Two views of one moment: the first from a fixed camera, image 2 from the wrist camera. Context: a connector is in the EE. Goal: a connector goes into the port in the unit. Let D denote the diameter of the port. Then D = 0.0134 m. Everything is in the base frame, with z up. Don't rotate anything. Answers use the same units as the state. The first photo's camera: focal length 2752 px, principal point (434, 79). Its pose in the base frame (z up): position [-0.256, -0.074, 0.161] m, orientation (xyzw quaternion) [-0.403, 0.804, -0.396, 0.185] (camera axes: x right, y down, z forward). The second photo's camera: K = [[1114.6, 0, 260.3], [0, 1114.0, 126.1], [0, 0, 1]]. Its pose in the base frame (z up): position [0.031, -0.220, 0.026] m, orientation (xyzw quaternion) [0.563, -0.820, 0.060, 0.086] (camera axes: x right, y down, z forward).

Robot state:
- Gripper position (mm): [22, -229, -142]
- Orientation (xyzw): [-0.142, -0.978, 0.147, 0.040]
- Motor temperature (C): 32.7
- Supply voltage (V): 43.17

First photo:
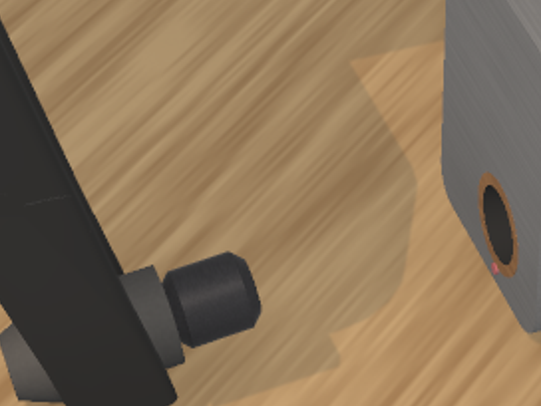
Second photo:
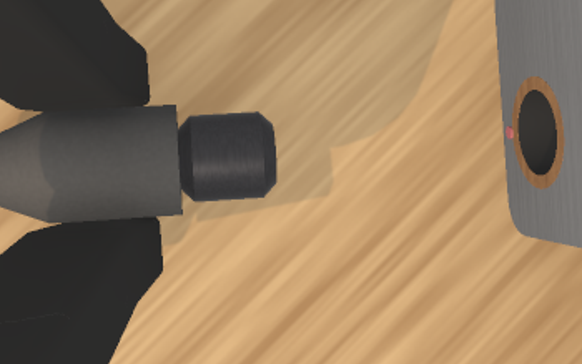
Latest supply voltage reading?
43.17 V
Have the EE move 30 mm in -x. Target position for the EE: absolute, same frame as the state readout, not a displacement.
[-8, -229, -142]
